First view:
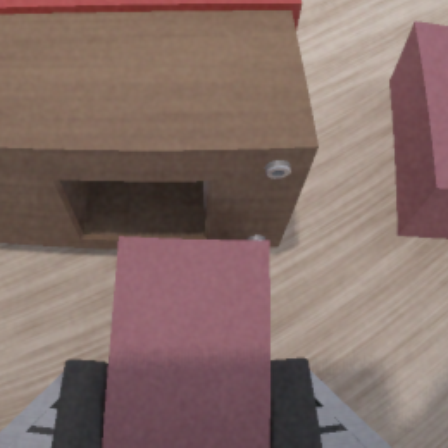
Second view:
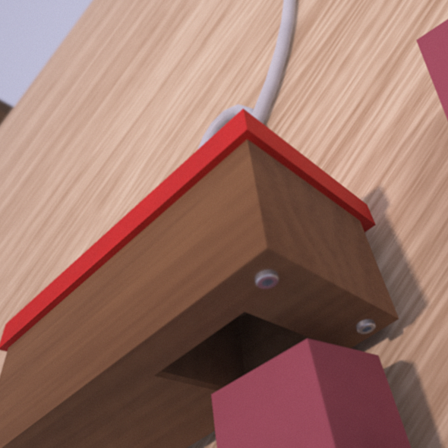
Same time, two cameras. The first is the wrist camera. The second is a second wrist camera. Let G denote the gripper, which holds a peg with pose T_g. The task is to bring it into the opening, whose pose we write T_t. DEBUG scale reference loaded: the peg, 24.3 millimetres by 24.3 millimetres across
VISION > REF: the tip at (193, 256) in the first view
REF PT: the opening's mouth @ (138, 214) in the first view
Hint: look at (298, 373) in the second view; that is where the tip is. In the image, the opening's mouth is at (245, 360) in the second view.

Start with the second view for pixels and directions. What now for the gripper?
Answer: Swing the peg's tail end 2.3° to the left and 6.4° nearer to the camera, pivoting on its tip. Move the peg 10 mm to the left and 3 mm further from the camera. Then slide it straight in.
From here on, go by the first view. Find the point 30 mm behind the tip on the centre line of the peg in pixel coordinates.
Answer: (187, 418)
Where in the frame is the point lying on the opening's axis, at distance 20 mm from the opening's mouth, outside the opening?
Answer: (133, 320)
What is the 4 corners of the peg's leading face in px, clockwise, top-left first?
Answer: (118, 236), (269, 240), (252, 270), (133, 267)
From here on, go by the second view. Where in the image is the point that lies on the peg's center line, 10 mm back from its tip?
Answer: (311, 428)
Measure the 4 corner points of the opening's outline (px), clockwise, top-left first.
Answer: (159, 374), (244, 315), (325, 346), (246, 395)
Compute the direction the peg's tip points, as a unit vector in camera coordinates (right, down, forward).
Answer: [-0.25, -0.72, 0.64]
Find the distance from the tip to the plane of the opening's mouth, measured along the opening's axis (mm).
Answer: 7 mm
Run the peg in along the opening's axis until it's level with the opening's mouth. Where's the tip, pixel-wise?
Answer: (292, 342)
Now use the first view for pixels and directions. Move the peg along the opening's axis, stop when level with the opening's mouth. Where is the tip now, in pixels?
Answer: (193, 223)
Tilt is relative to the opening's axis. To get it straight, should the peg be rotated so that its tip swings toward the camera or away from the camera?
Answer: Away from the camera
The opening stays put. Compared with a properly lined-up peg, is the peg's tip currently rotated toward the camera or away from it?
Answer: The tip is rotated 6.5° toward the camera.
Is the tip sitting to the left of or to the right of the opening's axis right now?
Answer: right
